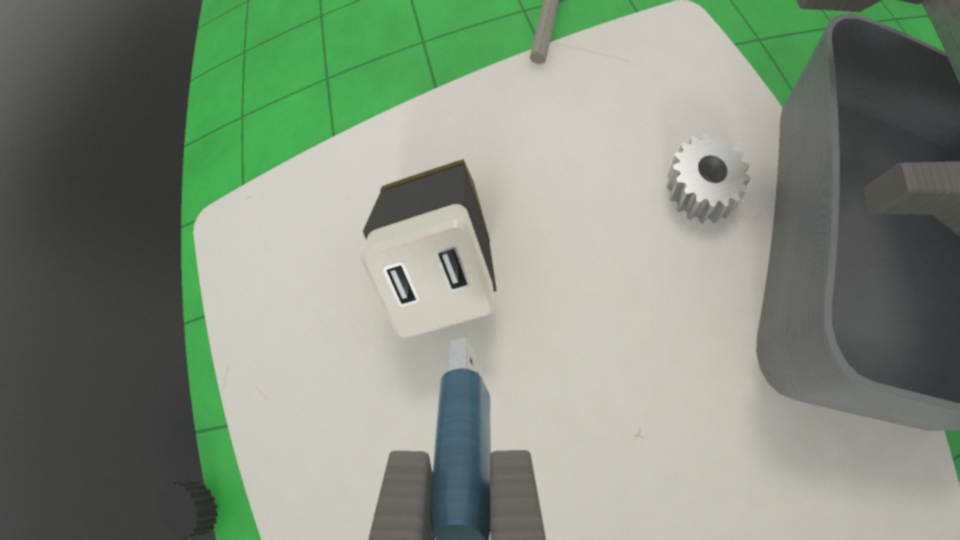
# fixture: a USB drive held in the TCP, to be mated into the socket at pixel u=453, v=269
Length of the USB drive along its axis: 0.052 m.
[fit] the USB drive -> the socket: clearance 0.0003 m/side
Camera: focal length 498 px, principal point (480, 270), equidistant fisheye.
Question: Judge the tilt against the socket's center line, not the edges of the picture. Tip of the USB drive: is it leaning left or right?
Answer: Right.
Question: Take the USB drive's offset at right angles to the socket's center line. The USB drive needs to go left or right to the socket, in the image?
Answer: Left
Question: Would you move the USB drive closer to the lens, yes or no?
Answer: Yes
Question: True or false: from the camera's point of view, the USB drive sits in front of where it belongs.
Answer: False
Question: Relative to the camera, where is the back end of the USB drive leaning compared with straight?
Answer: Away from the camera
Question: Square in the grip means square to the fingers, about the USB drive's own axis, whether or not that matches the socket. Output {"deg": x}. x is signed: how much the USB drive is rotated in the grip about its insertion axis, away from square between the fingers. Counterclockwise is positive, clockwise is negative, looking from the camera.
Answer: {"deg": 17}
